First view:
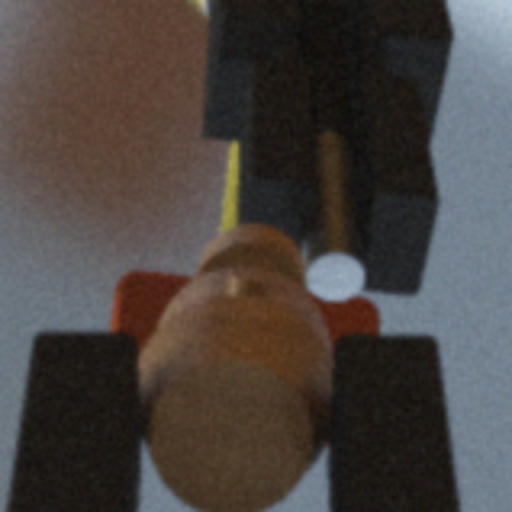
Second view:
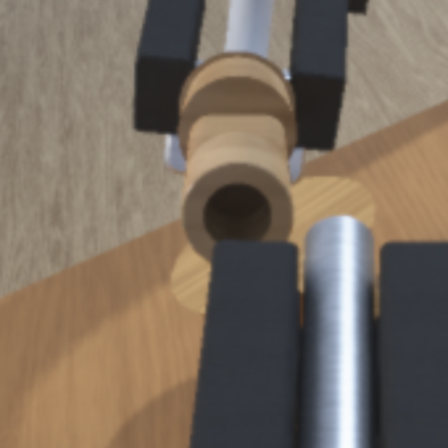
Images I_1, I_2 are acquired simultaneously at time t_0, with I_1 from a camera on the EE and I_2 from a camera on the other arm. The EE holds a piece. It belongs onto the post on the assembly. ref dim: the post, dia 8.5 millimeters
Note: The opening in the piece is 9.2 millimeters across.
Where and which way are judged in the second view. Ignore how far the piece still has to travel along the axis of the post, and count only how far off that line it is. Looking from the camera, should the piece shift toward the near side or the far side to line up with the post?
Near side

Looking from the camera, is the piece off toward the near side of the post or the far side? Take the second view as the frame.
Far side

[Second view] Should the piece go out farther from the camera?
No

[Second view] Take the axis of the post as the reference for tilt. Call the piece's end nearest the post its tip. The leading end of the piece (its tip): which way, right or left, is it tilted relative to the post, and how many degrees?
Right, 3°

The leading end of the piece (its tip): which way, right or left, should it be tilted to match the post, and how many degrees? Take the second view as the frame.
Left, 3°

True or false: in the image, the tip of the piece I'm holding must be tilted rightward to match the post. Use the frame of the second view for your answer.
False

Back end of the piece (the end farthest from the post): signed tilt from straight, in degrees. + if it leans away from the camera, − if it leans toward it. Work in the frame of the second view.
24°

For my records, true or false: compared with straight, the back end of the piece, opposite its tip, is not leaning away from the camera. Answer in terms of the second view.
False

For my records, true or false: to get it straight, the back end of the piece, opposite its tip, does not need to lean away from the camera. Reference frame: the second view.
True

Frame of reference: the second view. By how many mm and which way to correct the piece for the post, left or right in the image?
13 mm right

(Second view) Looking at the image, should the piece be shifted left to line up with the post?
No

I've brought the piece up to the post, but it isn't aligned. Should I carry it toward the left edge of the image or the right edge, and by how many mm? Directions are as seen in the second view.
The right edge, 13 mm
